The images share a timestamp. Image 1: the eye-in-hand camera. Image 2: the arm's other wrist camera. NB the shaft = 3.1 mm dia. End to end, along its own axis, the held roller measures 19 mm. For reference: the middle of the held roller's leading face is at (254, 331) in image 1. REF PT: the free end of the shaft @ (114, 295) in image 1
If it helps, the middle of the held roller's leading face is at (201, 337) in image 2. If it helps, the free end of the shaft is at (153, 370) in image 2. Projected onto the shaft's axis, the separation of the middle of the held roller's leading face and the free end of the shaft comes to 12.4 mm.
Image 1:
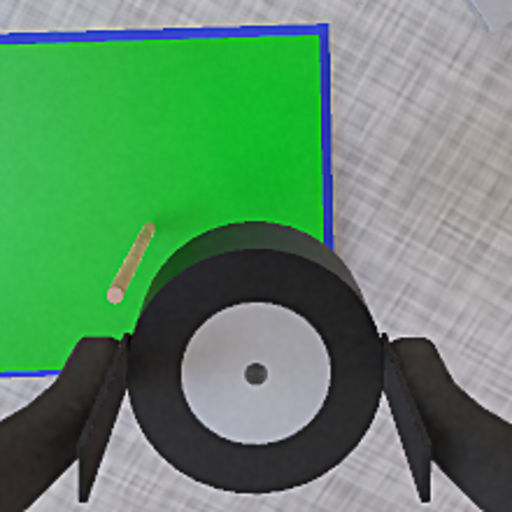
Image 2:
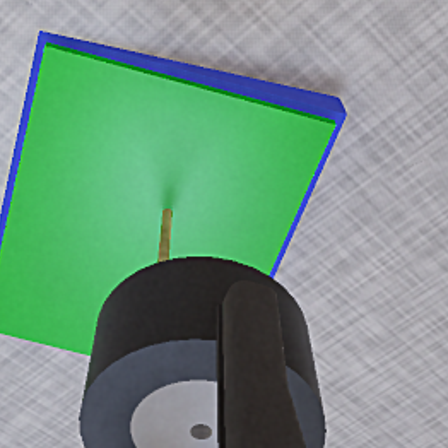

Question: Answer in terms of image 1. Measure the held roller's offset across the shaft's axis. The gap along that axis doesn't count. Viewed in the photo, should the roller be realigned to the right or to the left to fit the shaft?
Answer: Left

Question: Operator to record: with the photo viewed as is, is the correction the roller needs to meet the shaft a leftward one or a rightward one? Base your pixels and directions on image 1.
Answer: Leftward

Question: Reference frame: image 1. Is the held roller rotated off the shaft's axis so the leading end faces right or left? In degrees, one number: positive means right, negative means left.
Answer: -1

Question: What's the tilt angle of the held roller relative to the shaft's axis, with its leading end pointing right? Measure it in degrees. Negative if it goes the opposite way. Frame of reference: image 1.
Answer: -1
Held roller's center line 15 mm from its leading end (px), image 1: (255, 363)
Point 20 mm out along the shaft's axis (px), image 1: (95, 332)
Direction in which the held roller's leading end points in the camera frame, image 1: [-0.04, -0.16, 0.99]
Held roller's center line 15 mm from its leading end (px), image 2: (201, 408)
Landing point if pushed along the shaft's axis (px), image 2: (201, 288)
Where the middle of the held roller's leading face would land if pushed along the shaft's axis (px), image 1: (254, 308)
